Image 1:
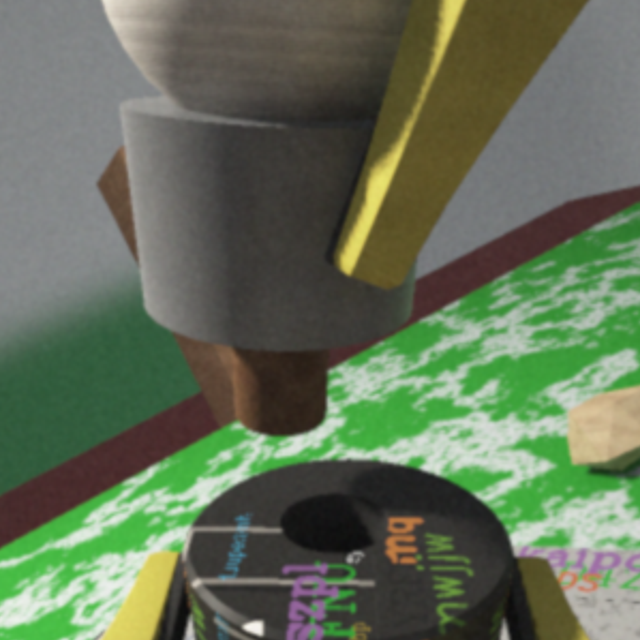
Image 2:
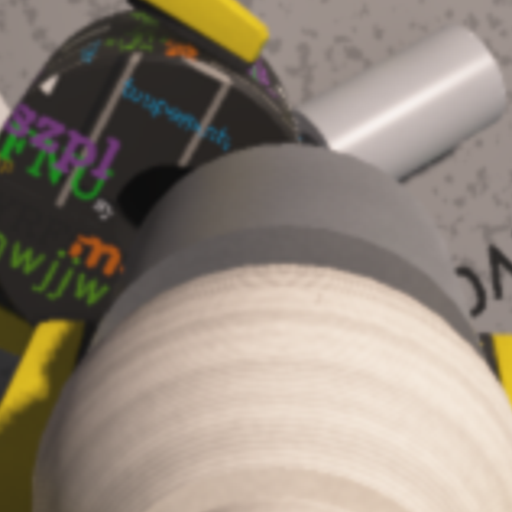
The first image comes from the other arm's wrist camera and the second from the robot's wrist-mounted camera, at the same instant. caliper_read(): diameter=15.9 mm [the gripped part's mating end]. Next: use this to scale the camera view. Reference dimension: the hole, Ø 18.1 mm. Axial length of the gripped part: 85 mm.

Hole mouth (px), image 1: (334, 521)
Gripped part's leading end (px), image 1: (281, 415)
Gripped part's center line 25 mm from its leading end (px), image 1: (280, 271)
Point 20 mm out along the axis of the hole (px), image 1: (334, 409)
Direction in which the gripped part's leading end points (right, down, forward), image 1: [-0.05, 0.82, 0.56]
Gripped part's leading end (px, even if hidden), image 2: (290, 241)
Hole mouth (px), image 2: (171, 220)
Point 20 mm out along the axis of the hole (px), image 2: (167, 273)
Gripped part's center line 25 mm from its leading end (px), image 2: (288, 320)
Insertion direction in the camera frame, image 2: [-0.07, -0.39, 0.92]
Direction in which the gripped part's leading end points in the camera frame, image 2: [0.02, -0.38, 0.92]
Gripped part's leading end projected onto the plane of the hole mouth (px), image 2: (284, 210)
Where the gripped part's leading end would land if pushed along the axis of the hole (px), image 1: (284, 478)

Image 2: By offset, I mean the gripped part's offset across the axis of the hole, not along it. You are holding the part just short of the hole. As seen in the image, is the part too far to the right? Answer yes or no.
Yes

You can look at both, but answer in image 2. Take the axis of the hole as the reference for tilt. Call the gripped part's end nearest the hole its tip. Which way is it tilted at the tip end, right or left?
right

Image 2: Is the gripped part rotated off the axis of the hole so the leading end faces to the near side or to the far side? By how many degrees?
0 degrees

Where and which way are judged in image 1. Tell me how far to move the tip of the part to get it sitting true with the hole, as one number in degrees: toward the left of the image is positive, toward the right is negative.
-2°

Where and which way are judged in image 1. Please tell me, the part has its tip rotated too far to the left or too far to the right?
Too far to the left.

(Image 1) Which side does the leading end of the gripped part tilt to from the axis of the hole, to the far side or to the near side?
Far side

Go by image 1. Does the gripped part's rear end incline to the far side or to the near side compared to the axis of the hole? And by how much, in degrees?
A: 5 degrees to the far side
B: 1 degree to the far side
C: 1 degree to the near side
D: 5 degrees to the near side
D
